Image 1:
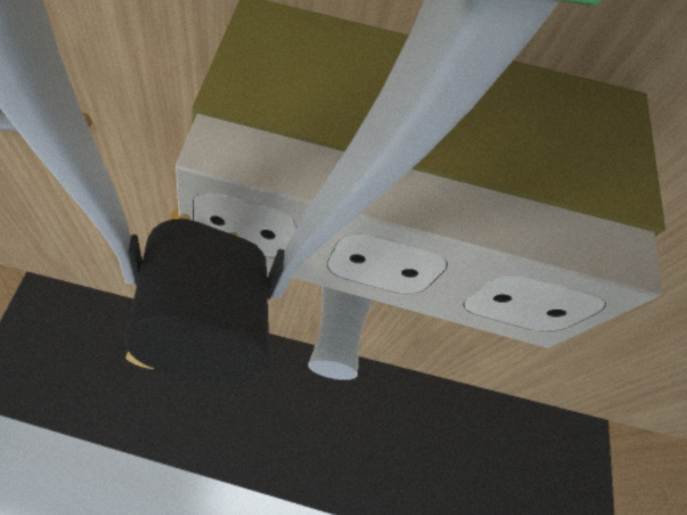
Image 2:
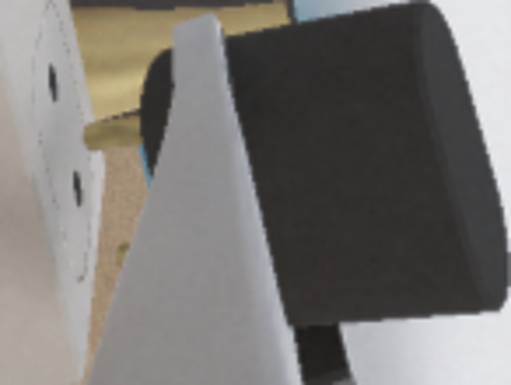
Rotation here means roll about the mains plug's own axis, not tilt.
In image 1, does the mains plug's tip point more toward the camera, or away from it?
Away
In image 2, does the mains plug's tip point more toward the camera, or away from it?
Away
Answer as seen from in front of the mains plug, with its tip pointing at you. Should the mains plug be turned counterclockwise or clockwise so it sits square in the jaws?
Clockwise
